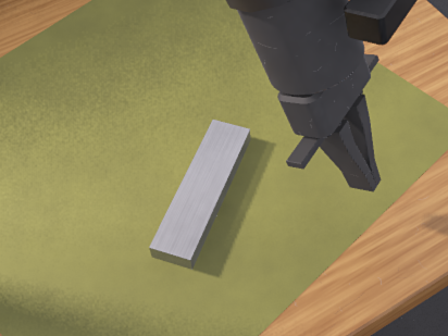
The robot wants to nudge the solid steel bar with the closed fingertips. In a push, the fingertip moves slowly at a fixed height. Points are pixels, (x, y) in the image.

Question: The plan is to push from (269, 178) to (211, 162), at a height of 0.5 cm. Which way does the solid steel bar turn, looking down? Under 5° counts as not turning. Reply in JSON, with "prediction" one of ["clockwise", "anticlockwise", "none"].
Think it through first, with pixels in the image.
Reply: In the image, it goes mostly left.
The center of mass is at (203, 190).
The push's line passes above the center of mass.
Pushing left, above the center of mass, turns it counterclockwise.
Answer: {"prediction": "anticlockwise"}
